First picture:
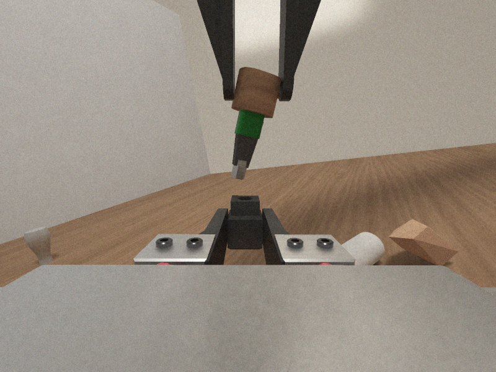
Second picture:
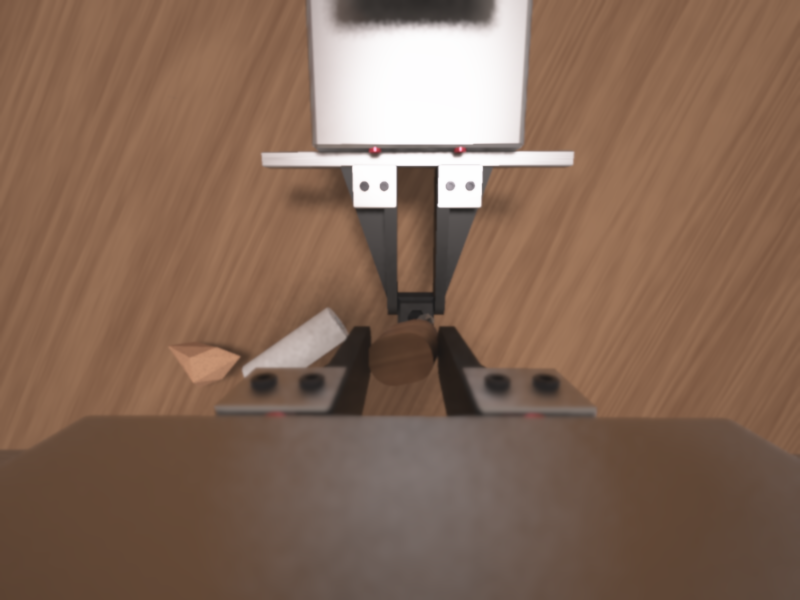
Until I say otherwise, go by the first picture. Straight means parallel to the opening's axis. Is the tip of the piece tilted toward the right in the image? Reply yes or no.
no

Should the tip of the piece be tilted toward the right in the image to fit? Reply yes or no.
yes

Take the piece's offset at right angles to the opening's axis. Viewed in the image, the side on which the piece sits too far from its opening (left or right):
Left

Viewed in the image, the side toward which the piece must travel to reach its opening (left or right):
Right

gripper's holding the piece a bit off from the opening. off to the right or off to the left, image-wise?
to the left

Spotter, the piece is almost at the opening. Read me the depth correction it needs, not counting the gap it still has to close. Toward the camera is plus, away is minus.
-0.9 mm

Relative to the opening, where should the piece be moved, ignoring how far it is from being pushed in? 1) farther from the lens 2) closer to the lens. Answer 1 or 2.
1
